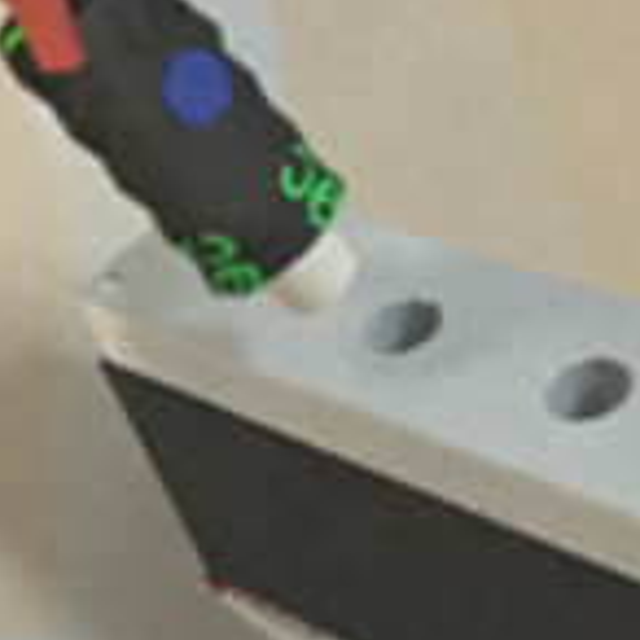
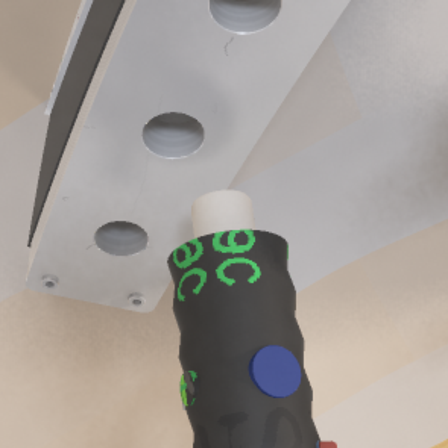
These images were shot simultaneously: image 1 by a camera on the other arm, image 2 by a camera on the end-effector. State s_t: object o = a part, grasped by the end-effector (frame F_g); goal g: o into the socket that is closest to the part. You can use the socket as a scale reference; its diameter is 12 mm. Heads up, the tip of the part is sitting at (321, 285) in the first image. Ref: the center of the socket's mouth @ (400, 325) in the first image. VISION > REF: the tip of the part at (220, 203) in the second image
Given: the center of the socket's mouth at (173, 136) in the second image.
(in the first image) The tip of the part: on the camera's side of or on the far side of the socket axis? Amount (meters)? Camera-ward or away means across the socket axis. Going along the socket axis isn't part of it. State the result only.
0.006 m to the camera's side
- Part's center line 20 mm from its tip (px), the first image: (228, 179)
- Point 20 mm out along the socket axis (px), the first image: (357, 211)
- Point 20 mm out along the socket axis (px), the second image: (171, 211)
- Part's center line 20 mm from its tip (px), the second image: (234, 303)
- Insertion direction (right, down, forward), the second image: [-0.09, -0.88, 0.47]
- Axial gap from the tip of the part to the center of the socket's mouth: 0.015 m
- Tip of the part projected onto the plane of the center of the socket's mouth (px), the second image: (219, 149)
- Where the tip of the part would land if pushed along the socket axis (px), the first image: (355, 368)
